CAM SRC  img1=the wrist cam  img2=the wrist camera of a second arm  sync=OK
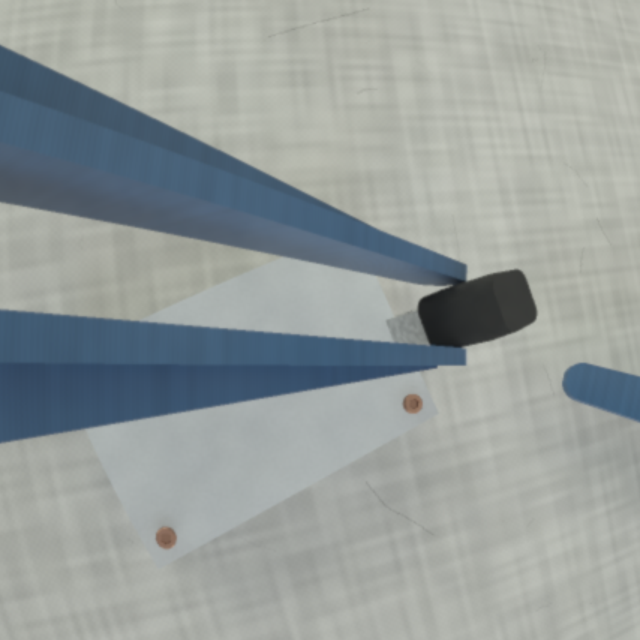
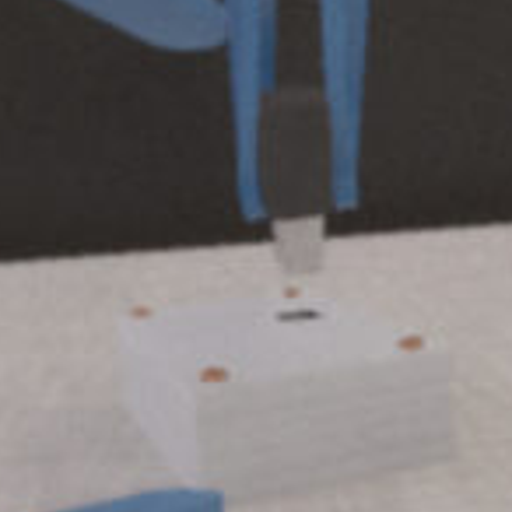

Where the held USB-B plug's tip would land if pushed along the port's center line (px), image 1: (377, 339)
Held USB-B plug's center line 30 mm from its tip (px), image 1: (505, 302)

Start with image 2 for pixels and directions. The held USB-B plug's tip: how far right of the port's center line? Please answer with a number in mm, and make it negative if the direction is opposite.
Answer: 0.7

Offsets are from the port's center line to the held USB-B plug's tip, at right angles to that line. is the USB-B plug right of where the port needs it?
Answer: yes

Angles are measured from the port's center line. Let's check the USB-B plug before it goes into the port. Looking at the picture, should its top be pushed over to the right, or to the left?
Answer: Left
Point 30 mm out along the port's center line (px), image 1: (199, 345)
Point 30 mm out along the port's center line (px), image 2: (289, 188)
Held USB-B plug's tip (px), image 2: (297, 266)
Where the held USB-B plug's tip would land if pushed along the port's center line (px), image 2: (304, 363)
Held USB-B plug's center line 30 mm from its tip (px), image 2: (293, 110)
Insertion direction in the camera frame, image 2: [0.06, 0.98, 0.20]
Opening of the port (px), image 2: (297, 315)
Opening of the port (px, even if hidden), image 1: (196, 358)

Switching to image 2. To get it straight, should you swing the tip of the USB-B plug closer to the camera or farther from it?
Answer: closer

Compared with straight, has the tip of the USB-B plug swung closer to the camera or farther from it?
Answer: farther
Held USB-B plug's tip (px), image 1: (403, 330)

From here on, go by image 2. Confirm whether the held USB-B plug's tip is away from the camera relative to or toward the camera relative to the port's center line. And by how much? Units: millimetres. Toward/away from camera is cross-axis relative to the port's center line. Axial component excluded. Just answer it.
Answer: Toward, 44.5 mm

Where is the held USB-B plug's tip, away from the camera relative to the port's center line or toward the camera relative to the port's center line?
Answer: Toward
